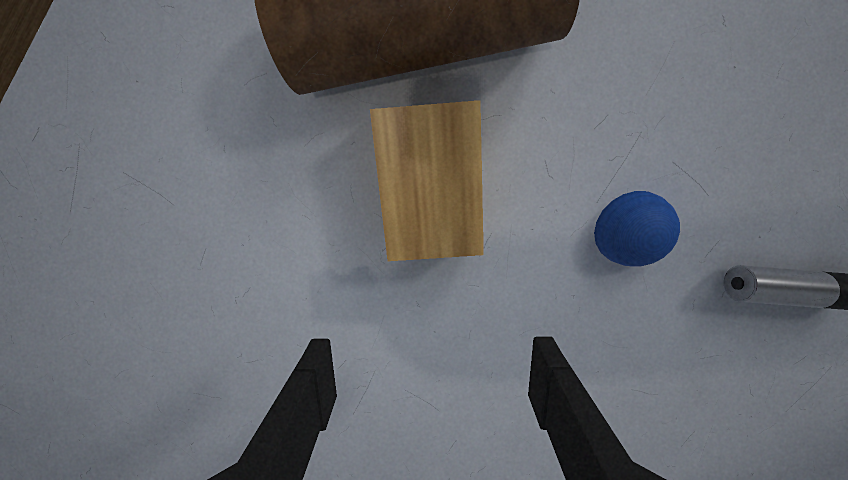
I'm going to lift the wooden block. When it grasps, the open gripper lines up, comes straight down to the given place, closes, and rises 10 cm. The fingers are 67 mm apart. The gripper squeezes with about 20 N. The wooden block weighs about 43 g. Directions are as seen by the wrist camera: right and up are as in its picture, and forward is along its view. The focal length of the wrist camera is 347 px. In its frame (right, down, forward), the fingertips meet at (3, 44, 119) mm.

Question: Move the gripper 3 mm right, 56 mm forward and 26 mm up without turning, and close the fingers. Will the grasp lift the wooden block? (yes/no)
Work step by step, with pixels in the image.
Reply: Open fingertips: (368, 276) and (501, 274)
Their height above the table: 9 mm
Way in: clear.
Between the pads: nothing. They close 4 mm to the side of it.
Answer: no

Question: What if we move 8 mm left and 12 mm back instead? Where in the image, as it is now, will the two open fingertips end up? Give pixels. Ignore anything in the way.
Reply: (298, 383) and (516, 381)
